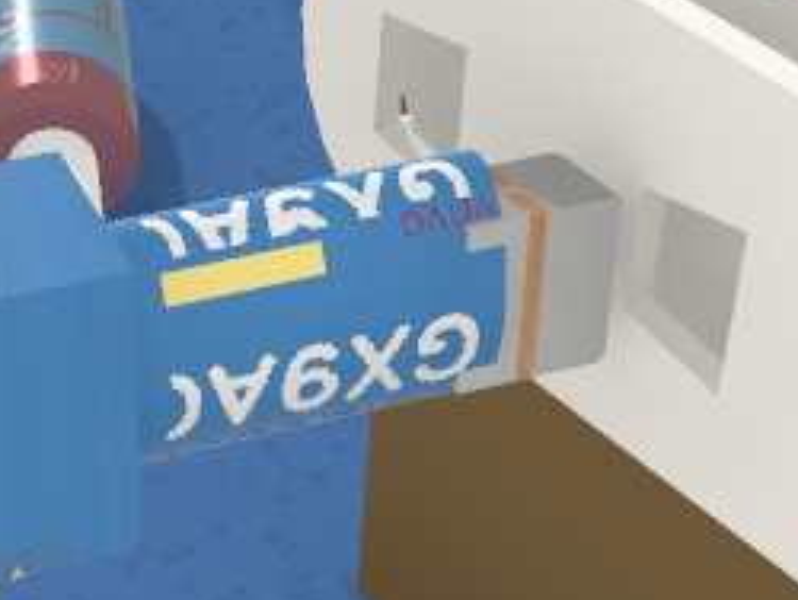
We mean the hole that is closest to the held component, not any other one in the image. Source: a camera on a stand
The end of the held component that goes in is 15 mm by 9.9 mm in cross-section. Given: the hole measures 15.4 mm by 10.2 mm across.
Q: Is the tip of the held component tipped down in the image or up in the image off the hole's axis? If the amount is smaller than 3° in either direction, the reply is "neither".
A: down
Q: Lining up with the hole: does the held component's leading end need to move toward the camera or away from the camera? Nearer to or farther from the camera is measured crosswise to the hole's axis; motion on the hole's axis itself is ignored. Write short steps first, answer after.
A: Tip at (584, 246), hole at (682, 282)
Gap along the axis ≈ 1.9 mm
Pushed straight in, it lands at (603, 237)
Its miss has a component of 49.9 px away from the camera
Scale that way ≈ 8.22 px/mm
Offset = 49.9 / 8.22 = 6.1 mm
Answer: toward
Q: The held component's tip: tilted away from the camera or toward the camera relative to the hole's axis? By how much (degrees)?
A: toward, 11°
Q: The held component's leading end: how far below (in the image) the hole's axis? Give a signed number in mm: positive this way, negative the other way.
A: -5.7
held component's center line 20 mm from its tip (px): (343, 298)
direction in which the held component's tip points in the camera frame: [0.95, -0.20, 0.23]
